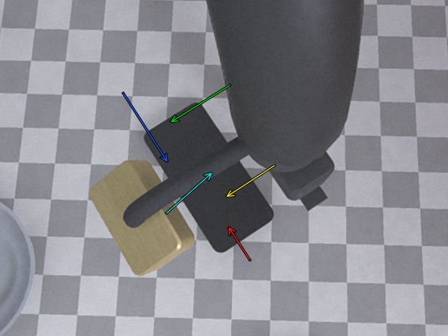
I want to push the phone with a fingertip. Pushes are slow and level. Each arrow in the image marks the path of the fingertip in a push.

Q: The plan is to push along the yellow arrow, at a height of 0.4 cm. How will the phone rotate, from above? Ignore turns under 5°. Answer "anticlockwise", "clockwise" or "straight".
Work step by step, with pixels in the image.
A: The push goes from (274, 165) to (227, 196).
In the image, it goes mostly left.
The center of mass is at (208, 176).
The push's line passes below the center of mass.
Pushing left, below the center of mass, turns it clockwise.
Answer: clockwise
